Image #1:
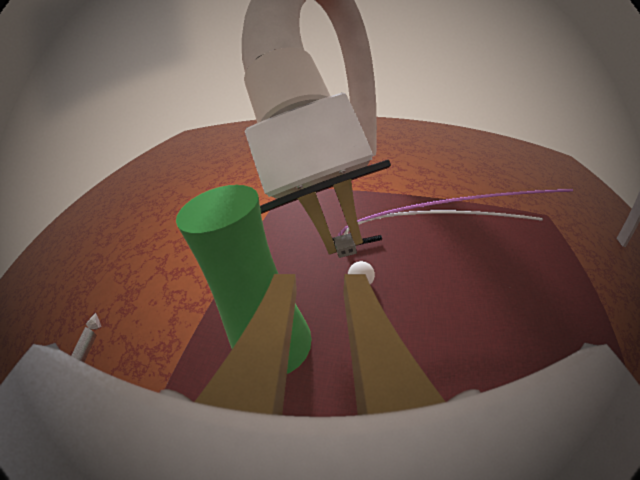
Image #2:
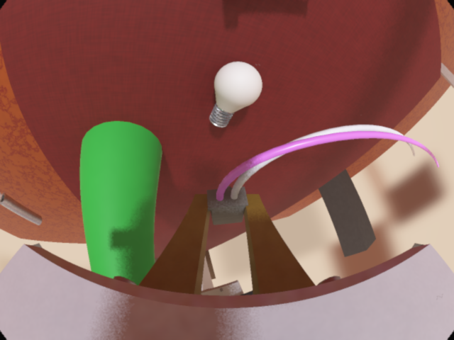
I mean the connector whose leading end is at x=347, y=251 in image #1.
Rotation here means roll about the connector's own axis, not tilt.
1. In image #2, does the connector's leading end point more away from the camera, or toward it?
Away
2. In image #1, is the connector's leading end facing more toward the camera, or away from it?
Toward
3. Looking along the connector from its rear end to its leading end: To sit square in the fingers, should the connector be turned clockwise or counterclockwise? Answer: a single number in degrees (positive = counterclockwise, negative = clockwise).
-6
